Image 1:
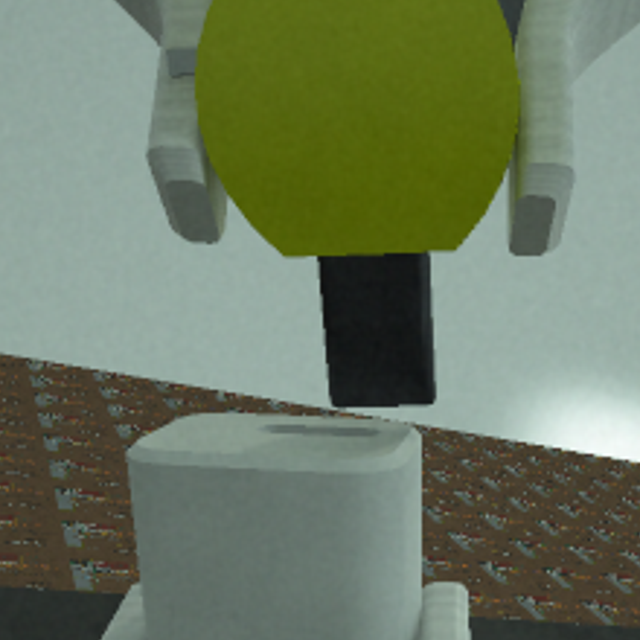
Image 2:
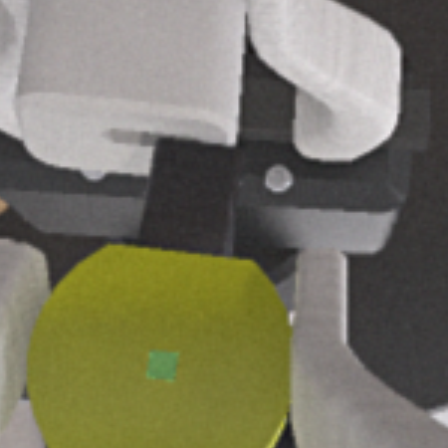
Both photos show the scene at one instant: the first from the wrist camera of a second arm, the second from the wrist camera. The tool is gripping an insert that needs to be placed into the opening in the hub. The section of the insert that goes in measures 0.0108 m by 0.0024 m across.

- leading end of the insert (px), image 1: (383, 404)
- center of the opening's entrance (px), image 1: (318, 430)
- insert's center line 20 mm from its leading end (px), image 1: (369, 191)
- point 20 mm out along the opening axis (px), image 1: (311, 213)
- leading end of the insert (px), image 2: (200, 145)
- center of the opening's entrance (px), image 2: (153, 139)
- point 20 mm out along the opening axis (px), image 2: (136, 295)
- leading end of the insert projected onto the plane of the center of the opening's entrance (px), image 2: (201, 130)
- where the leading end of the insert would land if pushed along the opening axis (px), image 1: (383, 424)
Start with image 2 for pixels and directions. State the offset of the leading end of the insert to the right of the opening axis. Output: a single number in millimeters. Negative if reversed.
5.6
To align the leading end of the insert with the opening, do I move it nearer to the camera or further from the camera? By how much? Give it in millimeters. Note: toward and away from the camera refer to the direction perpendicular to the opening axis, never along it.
further, 4.1 mm
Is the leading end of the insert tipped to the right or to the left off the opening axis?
right
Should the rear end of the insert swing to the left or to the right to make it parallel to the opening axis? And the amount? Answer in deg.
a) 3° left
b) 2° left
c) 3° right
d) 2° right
c
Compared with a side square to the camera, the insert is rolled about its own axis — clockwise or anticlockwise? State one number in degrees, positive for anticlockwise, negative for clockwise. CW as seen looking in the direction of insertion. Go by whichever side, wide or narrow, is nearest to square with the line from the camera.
5
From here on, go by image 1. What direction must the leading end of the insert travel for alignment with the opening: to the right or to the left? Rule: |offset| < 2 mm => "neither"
left
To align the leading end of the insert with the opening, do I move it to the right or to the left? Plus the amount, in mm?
left, 6.5 mm
